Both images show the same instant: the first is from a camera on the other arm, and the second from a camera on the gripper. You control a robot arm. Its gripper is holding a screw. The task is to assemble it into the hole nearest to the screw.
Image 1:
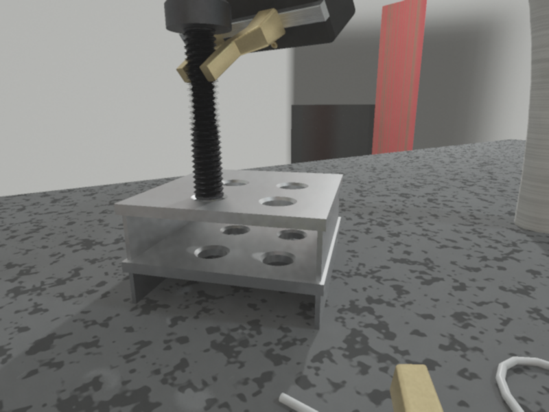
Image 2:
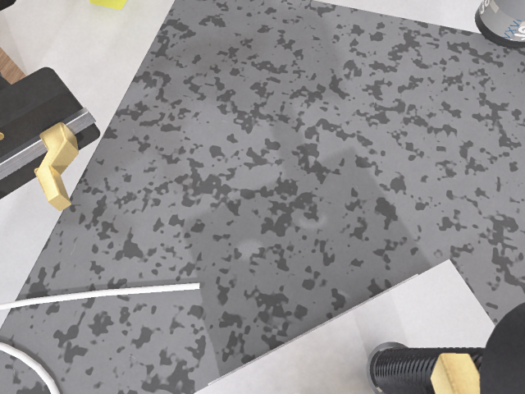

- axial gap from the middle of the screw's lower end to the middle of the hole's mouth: 0.2 mm
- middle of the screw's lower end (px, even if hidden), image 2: (395, 372)
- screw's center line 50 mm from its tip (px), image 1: (204, 119)
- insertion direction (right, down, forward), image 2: [0.01, 0.38, 0.93]
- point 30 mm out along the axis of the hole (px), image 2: (423, 379)
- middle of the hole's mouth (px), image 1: (209, 197)
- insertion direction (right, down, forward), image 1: [0.00, 0.96, 0.27]
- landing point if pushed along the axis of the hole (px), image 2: (395, 372)
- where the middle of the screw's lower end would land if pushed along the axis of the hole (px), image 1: (209, 197)
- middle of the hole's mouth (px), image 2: (395, 372)
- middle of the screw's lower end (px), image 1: (209, 196)
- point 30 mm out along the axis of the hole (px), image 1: (207, 151)
